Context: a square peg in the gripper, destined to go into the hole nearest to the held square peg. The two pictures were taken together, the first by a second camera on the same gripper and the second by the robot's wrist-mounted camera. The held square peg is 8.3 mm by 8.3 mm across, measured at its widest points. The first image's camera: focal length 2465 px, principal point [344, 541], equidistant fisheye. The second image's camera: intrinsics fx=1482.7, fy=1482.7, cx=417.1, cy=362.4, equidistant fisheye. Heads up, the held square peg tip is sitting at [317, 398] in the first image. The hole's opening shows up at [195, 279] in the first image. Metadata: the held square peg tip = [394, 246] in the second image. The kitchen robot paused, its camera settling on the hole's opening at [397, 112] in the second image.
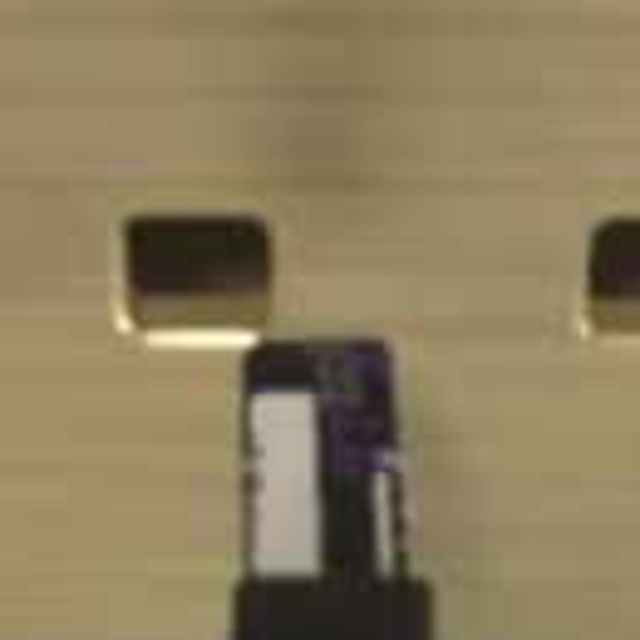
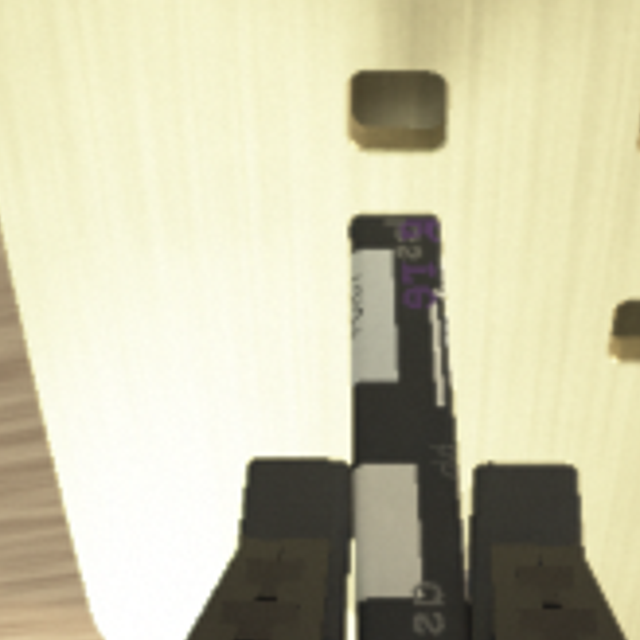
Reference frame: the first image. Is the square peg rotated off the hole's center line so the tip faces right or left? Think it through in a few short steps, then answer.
Tip at [317, 398]
10 mm back along its center line: [322, 514]
If it were straight, that would be at [314, 522]
The difference has a component of 7.0 px right
At about 18.88 px/mm, that's 7.0 / 18.88 = 0.4 mm
Its rear end leans asin(0.4 / 10) = 2° that way, so its tip points left
=> left
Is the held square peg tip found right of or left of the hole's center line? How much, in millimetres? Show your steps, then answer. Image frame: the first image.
Tip at [317, 398], hole at [195, 279]
Gap along the axis ≈ 10.7 mm
Pushed straight in, it lands at [320, 279]
Its miss has a component of 125.0 px right
Scale that way ≈ 16.87 px/mm
Offset = 125.0 / 16.87 = 7.4 mm
=> right, 7.4 mm
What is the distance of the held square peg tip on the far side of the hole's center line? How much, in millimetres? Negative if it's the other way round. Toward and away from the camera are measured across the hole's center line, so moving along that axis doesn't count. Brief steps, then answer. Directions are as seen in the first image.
The first image: tip at [317, 398], hole at [195, 279]
The second image: tip at [394, 246], hole at [397, 112]
Let g be the gap along the axis, d the offset away from the first image's camera, and s the offset to the right in the first image
s ≈ 7.4 mm
In the first image it looks 6.0 mm out along the axis: 0.62 g + 0.78 d - 0.03 s = 6.0
In the second image it looks 0.2 mm across the axis (right is positive): -1.0 d - 0.04 s = 0.2
Solving: g = 10.7 mm, d = -0.5 mm
=> -0.5
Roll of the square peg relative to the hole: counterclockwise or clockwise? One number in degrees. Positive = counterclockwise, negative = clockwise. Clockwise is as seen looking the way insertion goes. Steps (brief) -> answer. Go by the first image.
Across its tip, its midline runs from [243, 399] to [392, 396]
Matched to the hole, that would run from [243, 399] to [392, 396]
So it's rolled about 0°
=> 0
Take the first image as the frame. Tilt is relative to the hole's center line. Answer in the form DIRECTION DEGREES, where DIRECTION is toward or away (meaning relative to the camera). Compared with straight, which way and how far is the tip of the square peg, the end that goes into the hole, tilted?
away 3
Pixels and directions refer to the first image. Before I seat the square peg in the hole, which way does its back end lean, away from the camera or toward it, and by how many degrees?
Toward the camera, by 3 degrees.
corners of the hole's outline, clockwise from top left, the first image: [114, 218], [271, 217], [274, 338], [123, 338]
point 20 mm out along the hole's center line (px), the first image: [175, 512]
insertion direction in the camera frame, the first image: [0.01, -0.70, 0.71]
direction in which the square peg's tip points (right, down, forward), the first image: [-0.03, -0.66, 0.75]
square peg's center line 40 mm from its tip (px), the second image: [410, 617]
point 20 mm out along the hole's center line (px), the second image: [391, 250]
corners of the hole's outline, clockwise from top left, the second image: [348, 71], [447, 73], [444, 152], [349, 150]
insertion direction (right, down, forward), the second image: [0.02, -0.71, 0.71]
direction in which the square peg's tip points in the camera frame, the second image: [-0.04, -0.73, 0.68]
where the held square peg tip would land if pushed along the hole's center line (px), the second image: [397, 175]
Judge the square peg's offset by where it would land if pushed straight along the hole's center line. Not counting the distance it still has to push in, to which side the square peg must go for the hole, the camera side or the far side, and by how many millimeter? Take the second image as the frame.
To the camera side, 7.4 mm.
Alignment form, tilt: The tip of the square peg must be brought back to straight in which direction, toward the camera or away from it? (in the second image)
The tip must be brought back 2° away from the camera.
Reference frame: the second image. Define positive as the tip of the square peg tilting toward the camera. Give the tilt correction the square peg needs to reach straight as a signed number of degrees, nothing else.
-2
